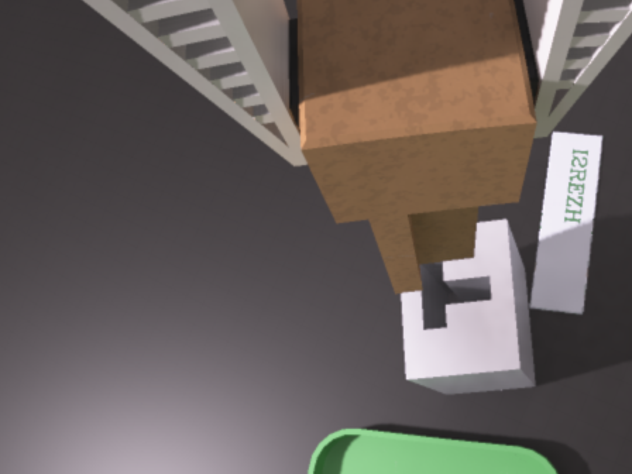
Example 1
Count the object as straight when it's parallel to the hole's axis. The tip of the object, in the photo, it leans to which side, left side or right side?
left
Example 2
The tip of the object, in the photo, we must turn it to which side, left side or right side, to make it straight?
right
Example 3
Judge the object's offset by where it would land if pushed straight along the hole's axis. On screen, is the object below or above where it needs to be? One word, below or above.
above
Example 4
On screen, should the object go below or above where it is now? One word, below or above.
below
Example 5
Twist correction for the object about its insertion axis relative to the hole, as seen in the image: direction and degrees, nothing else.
clockwise 3°
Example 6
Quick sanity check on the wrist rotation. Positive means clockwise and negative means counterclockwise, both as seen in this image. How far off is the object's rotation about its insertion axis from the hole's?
-3°
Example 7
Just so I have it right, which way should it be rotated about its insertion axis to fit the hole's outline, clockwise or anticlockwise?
Clockwise
